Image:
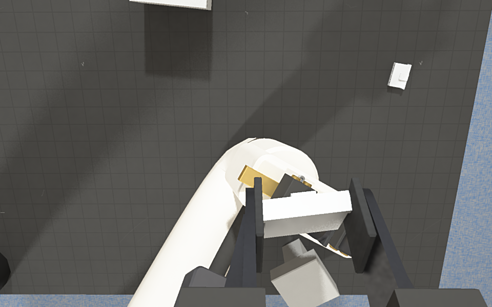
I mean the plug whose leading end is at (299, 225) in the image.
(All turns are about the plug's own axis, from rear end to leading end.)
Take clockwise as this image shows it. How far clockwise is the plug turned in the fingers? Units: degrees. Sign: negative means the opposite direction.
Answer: -7
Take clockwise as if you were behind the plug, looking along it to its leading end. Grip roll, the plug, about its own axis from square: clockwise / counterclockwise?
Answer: Counterclockwise
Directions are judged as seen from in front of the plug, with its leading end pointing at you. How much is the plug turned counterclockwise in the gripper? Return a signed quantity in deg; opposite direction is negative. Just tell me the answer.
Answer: -7
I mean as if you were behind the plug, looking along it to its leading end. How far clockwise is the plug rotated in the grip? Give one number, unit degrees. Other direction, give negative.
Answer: -7
